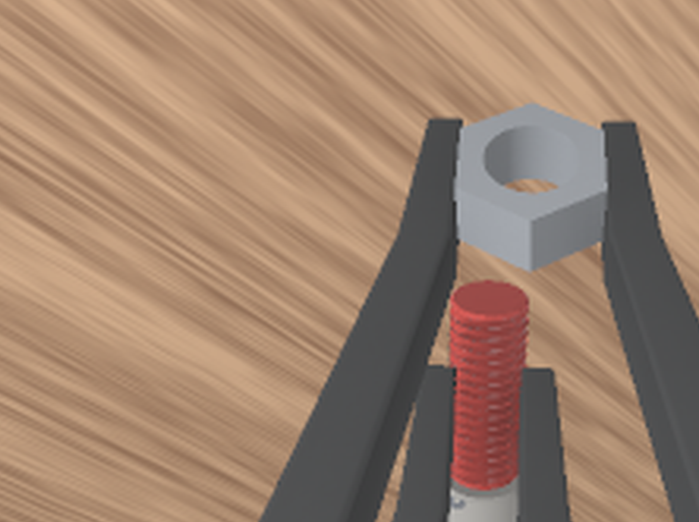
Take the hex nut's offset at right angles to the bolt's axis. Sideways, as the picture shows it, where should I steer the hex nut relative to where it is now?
Further left
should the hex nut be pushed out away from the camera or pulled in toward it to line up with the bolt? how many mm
pushed out away from the camera, 3 mm
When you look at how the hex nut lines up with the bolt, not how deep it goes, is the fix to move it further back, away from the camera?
Yes
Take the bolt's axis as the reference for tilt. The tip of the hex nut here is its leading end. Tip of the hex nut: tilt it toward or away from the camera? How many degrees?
Toward, 24°
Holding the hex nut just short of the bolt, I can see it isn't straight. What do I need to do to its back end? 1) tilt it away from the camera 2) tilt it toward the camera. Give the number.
1
